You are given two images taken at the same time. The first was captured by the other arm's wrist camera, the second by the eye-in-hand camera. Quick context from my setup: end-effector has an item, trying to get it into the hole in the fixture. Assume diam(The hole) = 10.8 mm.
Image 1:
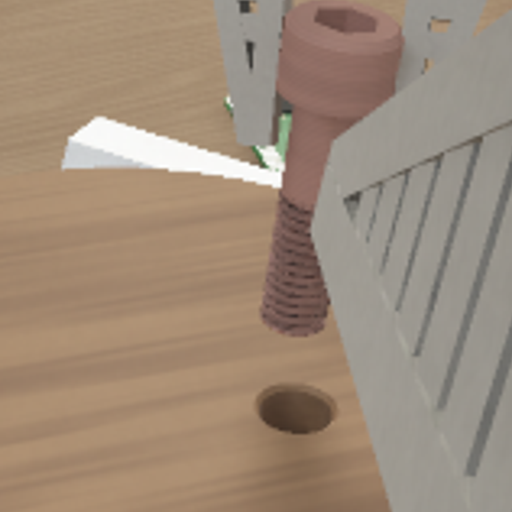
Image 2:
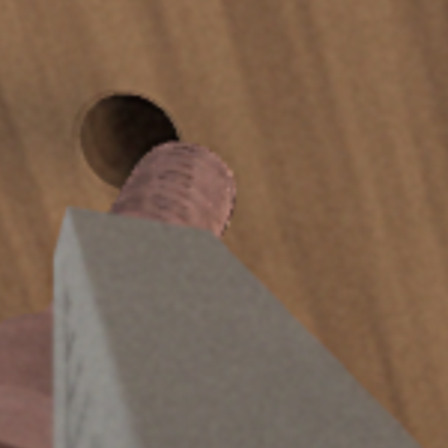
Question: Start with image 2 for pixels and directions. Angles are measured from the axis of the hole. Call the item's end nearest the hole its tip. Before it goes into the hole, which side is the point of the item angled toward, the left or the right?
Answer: It's angled toward the left.
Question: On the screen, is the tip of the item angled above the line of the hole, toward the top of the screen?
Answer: Yes
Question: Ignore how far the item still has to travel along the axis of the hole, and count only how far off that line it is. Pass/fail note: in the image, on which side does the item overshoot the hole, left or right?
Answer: Right
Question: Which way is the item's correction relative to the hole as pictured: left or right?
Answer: Left
